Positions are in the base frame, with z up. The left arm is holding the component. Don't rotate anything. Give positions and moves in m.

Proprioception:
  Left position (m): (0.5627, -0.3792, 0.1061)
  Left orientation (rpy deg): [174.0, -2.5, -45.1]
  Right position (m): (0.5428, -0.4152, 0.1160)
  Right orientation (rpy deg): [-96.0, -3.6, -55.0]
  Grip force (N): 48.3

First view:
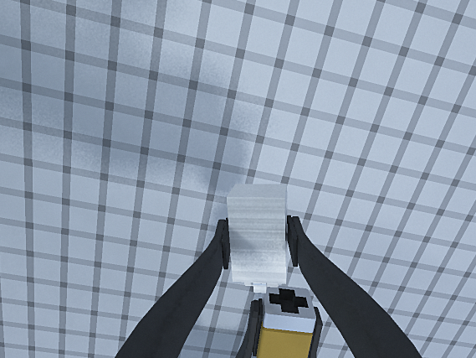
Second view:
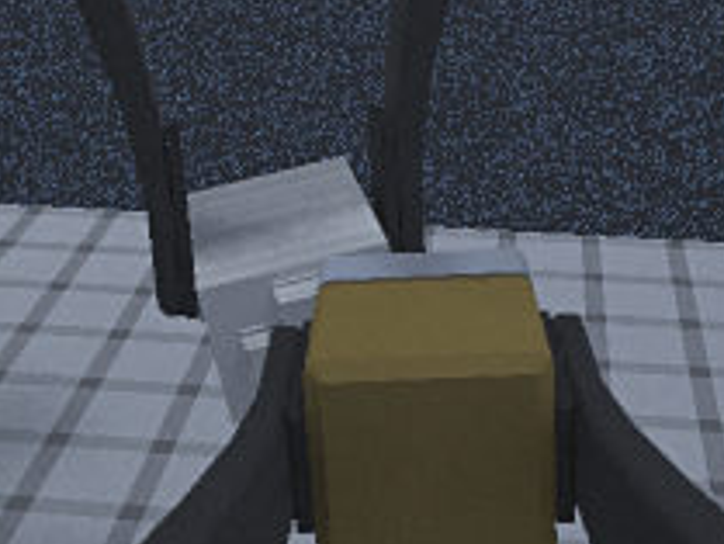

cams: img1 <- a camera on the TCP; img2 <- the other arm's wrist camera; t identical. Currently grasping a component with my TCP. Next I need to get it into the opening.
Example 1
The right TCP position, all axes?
(0.5428, -0.4152, 0.1160)

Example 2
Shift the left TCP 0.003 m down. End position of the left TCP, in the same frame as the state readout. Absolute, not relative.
(0.5627, -0.3792, 0.1031)
